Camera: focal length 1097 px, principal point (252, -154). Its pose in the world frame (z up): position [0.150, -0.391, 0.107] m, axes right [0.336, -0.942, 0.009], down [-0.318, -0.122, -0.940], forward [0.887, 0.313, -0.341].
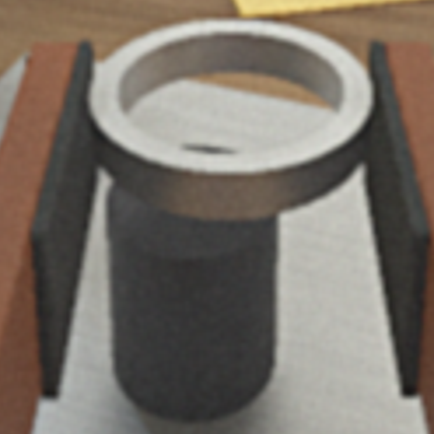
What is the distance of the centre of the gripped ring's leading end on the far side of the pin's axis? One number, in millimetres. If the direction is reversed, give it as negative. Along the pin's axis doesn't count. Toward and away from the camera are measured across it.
-2.2
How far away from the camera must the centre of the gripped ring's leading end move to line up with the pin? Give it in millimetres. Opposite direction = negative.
2.2
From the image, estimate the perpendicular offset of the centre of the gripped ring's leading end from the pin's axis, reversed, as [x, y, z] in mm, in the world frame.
[0.2, 5.5, 0.0]
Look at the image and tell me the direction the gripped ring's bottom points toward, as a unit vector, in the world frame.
[-0.01, -0.01, -1.00]
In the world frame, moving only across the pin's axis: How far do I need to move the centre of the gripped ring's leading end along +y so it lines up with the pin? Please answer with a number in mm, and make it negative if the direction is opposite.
5.5
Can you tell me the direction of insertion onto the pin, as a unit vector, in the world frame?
[0.00, 0.00, -1.00]
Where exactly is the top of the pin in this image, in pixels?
(192, 197)
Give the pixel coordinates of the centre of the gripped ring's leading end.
(231, 132)
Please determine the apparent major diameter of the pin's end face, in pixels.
175
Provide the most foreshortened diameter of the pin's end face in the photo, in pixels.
113
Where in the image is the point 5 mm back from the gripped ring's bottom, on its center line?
(231, 97)
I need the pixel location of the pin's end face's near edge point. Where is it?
(191, 258)
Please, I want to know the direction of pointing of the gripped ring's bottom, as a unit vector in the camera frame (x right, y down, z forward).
[0.00, 0.95, 0.33]
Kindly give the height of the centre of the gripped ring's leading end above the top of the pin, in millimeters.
11.6
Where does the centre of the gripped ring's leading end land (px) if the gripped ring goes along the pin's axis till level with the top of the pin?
(231, 208)
